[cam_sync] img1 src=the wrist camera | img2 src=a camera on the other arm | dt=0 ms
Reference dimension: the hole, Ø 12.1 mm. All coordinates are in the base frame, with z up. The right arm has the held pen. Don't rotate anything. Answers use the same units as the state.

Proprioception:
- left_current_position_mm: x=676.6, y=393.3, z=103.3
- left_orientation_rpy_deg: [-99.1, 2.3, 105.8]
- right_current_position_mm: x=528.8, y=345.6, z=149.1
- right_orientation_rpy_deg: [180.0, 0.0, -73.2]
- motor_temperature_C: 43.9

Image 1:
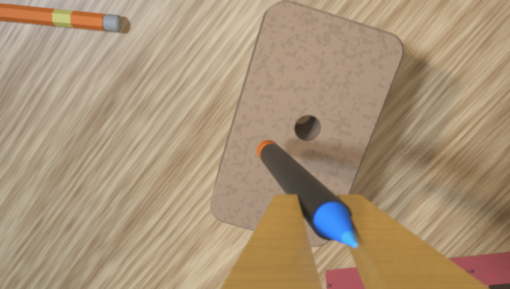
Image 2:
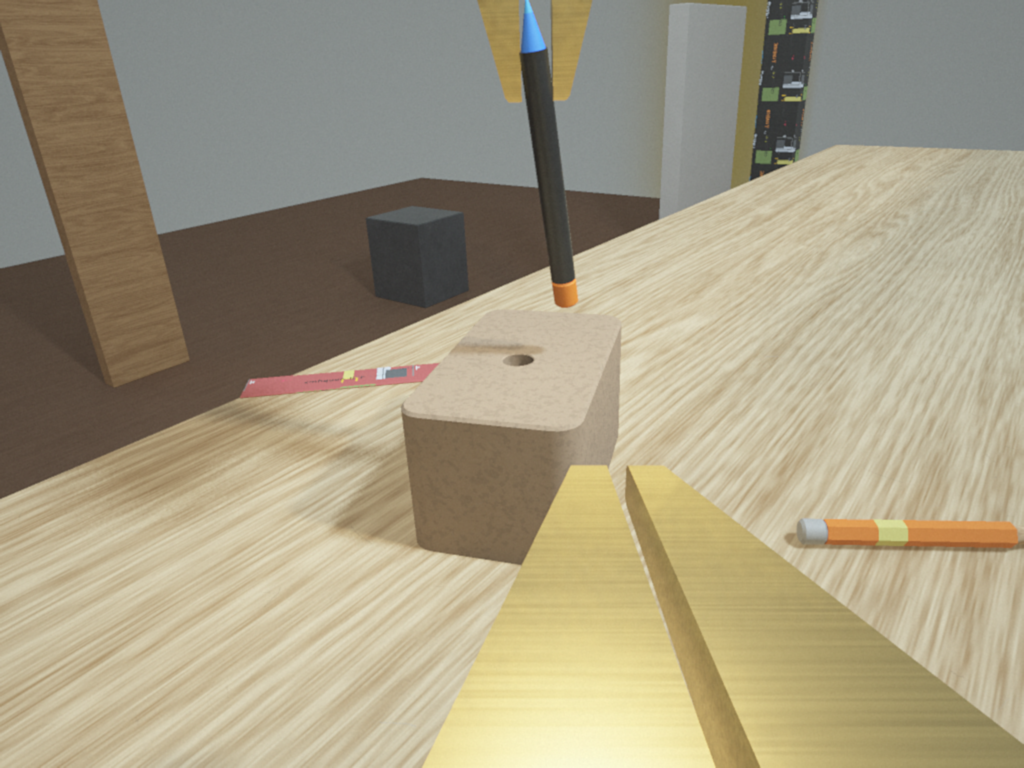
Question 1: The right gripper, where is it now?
x=528.8, y=345.6, z=149.1
